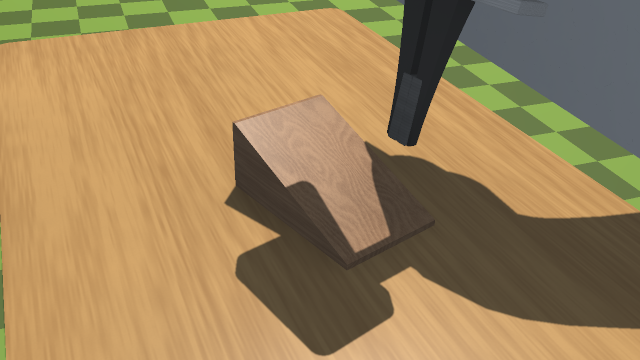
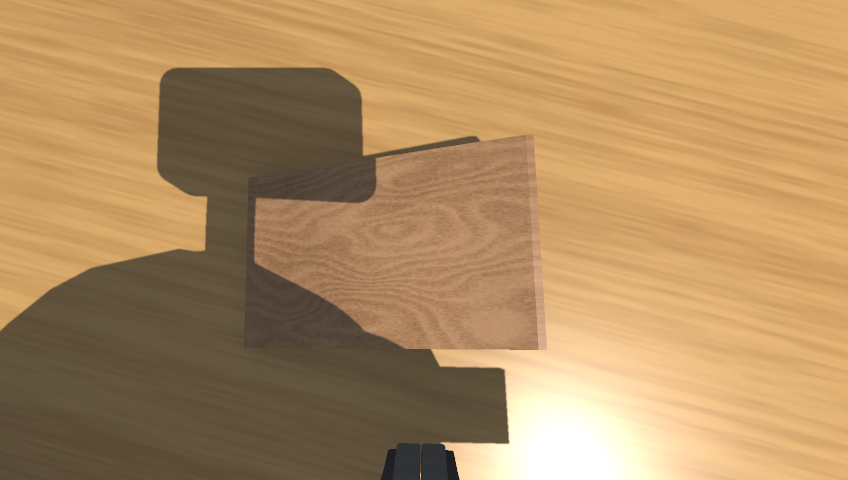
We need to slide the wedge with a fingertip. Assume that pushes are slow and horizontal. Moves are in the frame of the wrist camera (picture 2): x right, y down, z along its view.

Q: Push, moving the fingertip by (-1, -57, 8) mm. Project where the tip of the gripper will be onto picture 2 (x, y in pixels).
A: (417, 251)

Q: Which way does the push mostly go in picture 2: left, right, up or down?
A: up

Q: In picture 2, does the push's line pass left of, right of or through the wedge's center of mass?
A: Through it

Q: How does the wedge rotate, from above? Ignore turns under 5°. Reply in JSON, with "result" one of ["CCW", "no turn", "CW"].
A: {"result": "no turn"}

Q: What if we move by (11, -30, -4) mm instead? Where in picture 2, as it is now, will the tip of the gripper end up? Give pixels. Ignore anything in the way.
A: (461, 350)

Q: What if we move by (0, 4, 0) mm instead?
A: (420, 472)

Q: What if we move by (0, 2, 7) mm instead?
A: (420, 450)
